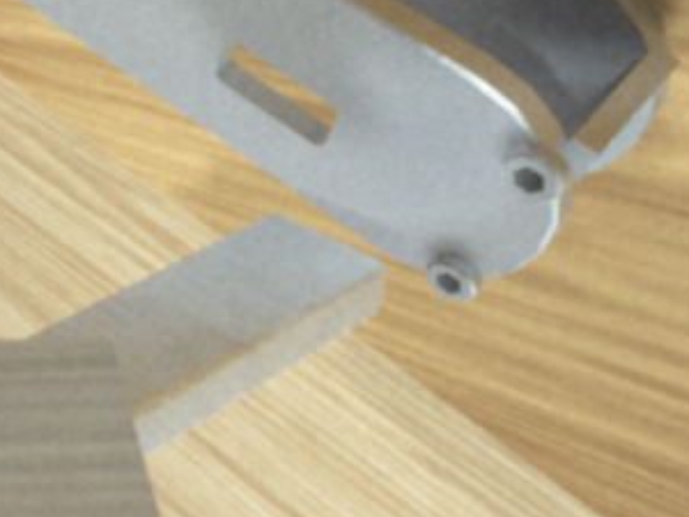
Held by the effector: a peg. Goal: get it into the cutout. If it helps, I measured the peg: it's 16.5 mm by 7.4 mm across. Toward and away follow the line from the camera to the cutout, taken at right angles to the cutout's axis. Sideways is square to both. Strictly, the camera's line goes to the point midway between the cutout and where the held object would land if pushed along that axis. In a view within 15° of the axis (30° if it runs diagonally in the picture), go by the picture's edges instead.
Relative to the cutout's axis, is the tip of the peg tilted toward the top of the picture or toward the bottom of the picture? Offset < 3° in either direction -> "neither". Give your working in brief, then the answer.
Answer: Tip at (321, 262)
30 mm back along its center line: (136, 366)
If it were straight, that would be at (155, 436)
The difference has a component of 66.5 px toward the top of the picture
At about 9.46 px/mm, that's 66.5 / 9.46 = 7.0 mm
Its tail end leans asin(7.0 / 30) = 13° that way, so its tip points toward the bottom of the picture
Answer: down
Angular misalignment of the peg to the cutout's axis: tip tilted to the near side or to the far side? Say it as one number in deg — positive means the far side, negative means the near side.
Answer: 13
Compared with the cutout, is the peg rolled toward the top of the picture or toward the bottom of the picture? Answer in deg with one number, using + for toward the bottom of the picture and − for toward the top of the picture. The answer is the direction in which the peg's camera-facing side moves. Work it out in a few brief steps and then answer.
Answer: Across its tip, its midline runs from (266, 235) to (381, 292)
Matched to the cutout, that would run from (272, 216) to (372, 312)
So it's rolled about 21° toward the top of the picture
Answer: -21
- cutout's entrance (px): (273, 92)
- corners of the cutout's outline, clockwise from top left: (224, 34), (339, 110), (322, 150), (213, 77)
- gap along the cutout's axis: 11.7 mm
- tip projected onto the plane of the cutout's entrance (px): (379, 201)
